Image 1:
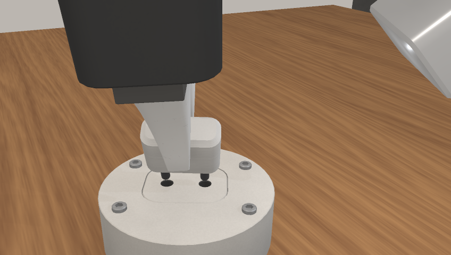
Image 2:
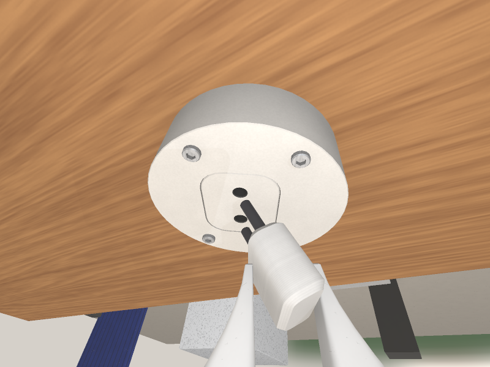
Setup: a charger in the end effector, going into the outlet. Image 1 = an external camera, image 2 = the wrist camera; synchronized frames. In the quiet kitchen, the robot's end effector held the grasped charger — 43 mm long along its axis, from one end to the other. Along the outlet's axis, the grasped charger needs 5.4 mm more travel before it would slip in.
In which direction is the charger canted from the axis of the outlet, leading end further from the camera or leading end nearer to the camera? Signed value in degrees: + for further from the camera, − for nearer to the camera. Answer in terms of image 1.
31
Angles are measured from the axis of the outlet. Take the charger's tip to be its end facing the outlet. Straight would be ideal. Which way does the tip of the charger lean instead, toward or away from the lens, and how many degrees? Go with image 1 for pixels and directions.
Away from the lens, 31°
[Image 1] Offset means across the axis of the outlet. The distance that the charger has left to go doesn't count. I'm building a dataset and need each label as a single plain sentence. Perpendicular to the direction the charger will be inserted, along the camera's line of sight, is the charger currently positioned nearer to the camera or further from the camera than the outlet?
It is positioned nearer to the camera.
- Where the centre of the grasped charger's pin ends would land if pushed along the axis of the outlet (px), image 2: (245, 207)
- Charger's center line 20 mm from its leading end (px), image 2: (267, 255)
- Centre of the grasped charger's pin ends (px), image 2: (244, 217)
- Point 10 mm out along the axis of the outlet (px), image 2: (238, 225)
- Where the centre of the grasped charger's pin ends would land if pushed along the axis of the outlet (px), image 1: (185, 186)
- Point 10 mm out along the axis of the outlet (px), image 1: (185, 166)
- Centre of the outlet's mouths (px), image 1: (186, 183)
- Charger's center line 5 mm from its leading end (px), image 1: (184, 171)
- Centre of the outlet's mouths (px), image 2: (240, 206)
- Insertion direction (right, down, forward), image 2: [0.08, -0.72, 0.68]
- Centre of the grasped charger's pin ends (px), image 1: (185, 176)
